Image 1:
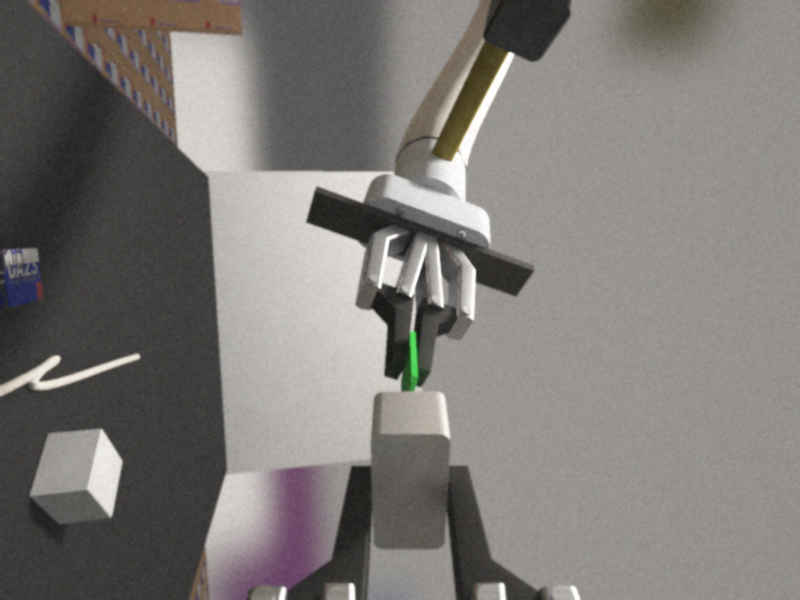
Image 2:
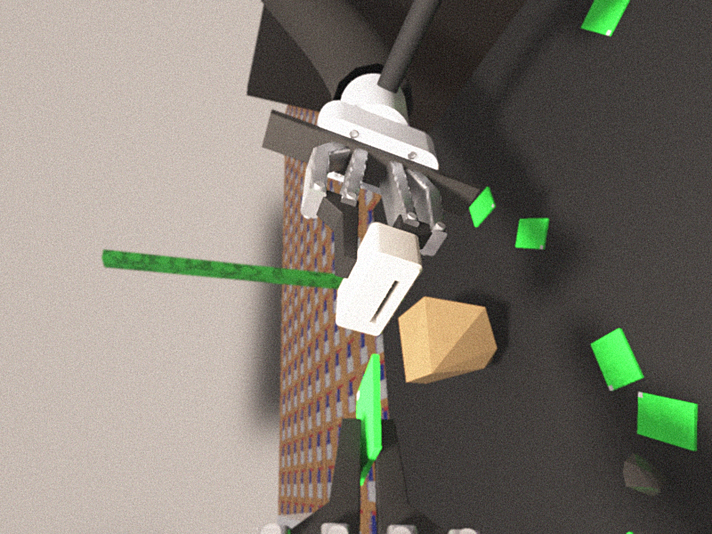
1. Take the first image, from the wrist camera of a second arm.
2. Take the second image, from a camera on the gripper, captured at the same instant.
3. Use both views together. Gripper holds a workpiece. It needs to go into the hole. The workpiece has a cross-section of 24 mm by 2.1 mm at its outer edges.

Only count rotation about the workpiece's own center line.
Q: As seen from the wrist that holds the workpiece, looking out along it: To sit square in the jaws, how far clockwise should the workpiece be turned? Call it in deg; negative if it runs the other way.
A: -12
